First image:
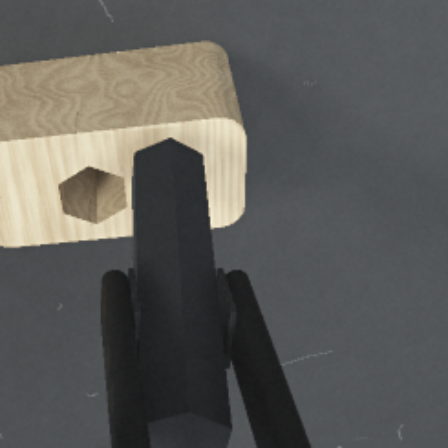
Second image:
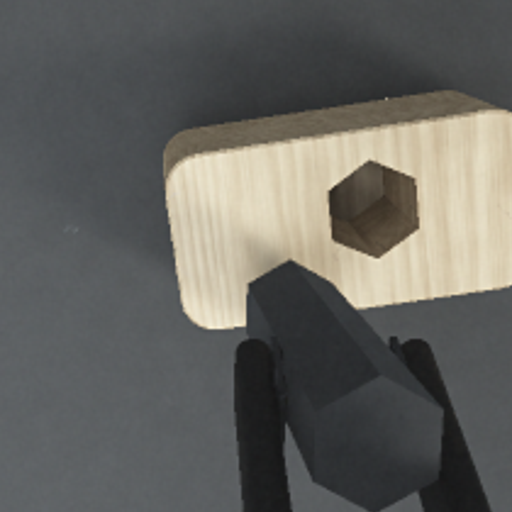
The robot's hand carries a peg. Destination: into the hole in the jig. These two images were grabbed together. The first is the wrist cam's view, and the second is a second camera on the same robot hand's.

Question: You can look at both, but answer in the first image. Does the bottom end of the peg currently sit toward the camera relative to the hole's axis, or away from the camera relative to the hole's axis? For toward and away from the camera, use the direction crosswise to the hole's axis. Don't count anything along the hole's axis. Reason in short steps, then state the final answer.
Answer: The first image: leading end at x=166, y=168, hole at x=93, y=196
The second image: leading end at x=289, y=307, hole at x=373, y=210
Let g be the gap along the axis, d the offset away from the first image's camera, and s the offset to the right in the first image
s ≈ 16.6 mm
In the first image it looks -5.4 mm out along the axis: 0.63 g + 0.77 d - 0.05 s = -5.4
In the second image it looks 2.2 mm out along the axis: 0.27 g - 0.75 d - 0.6 s = 2.2
Solving: g = 8.7 mm, d = -13.1 mm
Final answer: toward
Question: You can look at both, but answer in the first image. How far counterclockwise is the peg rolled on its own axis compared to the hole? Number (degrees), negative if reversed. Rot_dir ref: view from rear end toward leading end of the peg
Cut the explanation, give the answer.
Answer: -8
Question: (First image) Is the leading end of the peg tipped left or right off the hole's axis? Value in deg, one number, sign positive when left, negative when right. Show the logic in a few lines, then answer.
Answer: Leading end at x=166, y=168
50 mm back along its center line: x=178, y=357
If it were straight, that would be at x=188, y=348
The difference has a component of 9.9 px left
At about 5.88 px/mm, that's 9.9 / 5.88 = 1.7 mm
Its rear end leans asin(1.7 / 50) = 2° that way, so its leading end points right
Final answer: -2
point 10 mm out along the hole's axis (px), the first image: x=93, y=224
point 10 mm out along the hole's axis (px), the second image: x=385, y=222
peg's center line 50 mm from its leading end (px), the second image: x=348, y=399
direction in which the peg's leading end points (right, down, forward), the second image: [-0.05, -0.28, 0.96]
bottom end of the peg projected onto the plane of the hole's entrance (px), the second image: x=283, y=293
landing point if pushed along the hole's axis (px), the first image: x=163, y=144
